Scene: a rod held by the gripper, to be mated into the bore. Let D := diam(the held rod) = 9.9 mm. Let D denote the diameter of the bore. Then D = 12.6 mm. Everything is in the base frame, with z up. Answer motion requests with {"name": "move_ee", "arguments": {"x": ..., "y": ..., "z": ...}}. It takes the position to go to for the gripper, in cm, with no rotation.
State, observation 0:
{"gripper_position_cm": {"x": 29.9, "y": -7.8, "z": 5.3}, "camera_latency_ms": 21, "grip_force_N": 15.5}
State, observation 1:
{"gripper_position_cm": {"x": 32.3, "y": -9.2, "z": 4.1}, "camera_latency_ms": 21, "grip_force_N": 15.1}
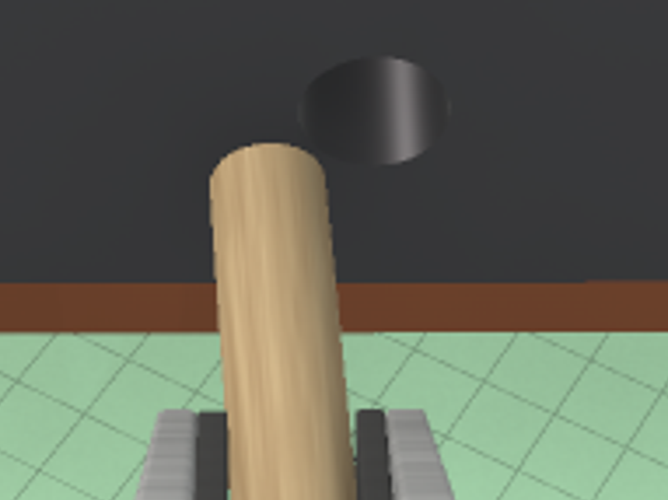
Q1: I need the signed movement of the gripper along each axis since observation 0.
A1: {"x": 2.4, "y": -1.4, "z": -1.2}
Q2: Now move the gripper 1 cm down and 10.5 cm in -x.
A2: {"name": "move_ee", "arguments": {"x": 21.8, "y": -9.2, "z": 3.1}}
